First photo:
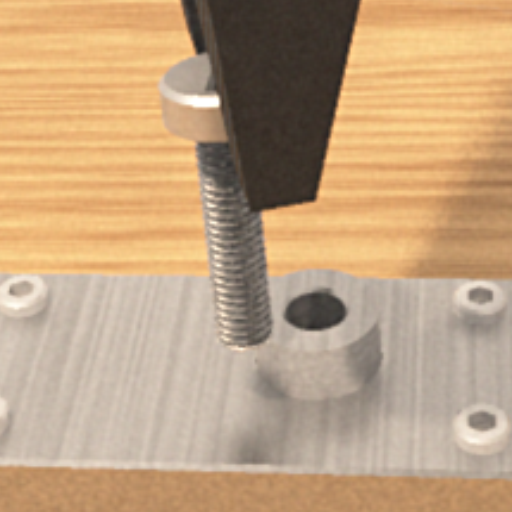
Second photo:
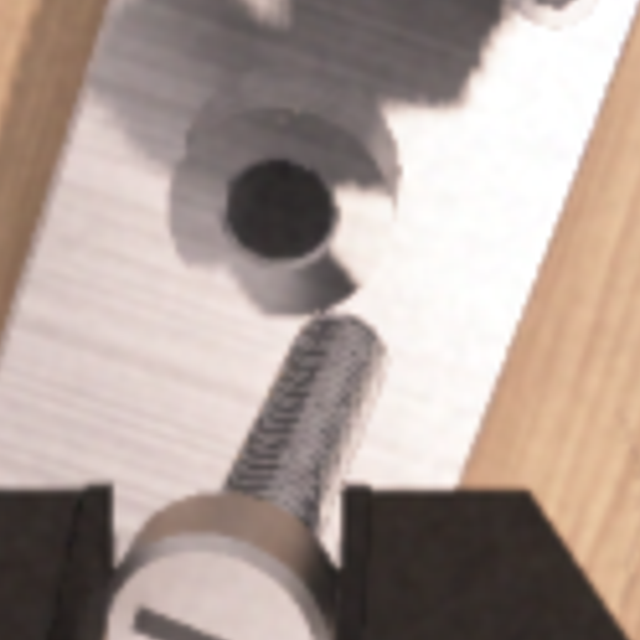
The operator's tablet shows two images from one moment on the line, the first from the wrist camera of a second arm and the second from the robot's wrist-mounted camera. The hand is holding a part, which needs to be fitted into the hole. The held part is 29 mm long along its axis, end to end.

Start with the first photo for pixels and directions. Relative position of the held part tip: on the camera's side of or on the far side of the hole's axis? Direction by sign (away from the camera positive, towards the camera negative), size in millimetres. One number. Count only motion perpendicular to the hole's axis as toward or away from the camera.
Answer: -5.1
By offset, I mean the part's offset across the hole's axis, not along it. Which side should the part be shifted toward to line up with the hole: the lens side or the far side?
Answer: the far side
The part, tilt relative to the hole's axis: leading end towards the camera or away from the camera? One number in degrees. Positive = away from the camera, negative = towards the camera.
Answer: -7
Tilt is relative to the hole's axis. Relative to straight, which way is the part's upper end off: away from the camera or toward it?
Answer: Its upper end is off away from the camera.
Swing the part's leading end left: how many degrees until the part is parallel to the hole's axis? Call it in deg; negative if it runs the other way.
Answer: 1
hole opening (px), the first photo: (315, 308)
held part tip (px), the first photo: (245, 335)
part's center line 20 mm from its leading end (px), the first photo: (226, 161)
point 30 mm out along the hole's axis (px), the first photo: (300, 63)
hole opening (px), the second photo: (279, 213)
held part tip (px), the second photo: (341, 355)
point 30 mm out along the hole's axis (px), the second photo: (202, 487)
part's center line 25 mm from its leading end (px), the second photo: (233, 596)
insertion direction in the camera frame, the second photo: [0.07, -0.22, 0.97]
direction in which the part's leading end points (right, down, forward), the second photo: [0.18, -0.21, 0.96]
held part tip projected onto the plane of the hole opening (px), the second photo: (343, 344)
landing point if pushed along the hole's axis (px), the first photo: (246, 346)
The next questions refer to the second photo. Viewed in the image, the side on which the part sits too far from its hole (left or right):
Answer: Right
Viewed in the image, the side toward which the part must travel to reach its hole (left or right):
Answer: Left
